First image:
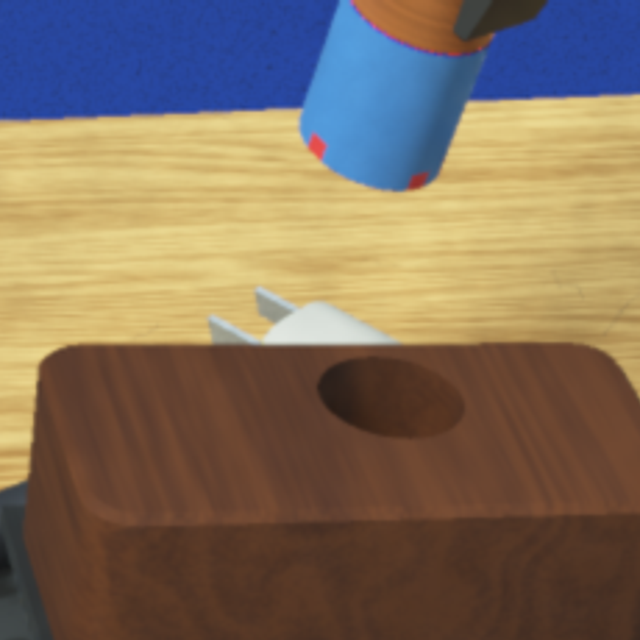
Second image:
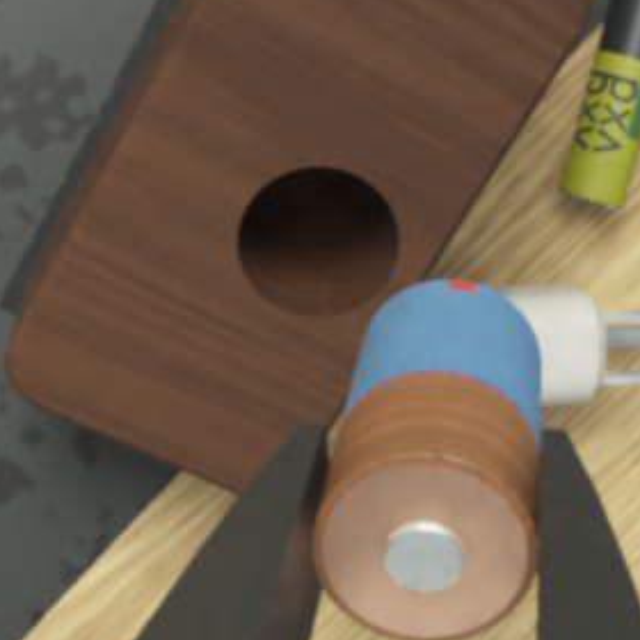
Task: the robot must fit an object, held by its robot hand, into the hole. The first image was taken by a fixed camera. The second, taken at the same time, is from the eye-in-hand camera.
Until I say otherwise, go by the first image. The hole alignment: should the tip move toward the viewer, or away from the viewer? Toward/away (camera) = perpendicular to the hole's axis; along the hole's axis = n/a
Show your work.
The first image: tip at (370, 145), hole at (391, 397)
The second image: tip at (451, 361), hole at (319, 243)
Let g be the gap along the axis, d the offset away from the first image's camera, and s the offset to the right in the first image
s ≈ -11.2 mm
In the first image it looks 42.3 mm out along the axis: 0.85 g + 0.53 d + 0.01 s = 42.3
In the second image it looks 19.3 mm out along the axis: 0.35 g + 0.79 d + 0.5 s = 19.3
Solving: g = 41.8 mm, d = 13.0 mm
=> toward
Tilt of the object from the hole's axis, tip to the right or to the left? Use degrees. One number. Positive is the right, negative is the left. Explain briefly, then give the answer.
Tip at (370, 145)
20 mm back along its center line: (404, 51)
If it were straight, that would be at (387, 40)
The difference has a component of 19.1 px to the right
At about 5.93 px/mm, that's 19.1 / 5.93 = 3.2 mm
Its rear end leans asin(3.2 / 20) = 9° that way, so its tip points to the left
=> -9
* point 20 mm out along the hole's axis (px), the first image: (408, 301)
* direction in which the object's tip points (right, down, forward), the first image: [-0.37, 0.66, 0.66]
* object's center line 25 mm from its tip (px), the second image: (439, 446)
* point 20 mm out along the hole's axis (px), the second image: (326, 289)
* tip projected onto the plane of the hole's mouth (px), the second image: (418, 256)
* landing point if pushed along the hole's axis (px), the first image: (336, 350)
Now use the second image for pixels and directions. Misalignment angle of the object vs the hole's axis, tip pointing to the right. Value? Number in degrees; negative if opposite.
11
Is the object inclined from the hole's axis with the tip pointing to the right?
yes
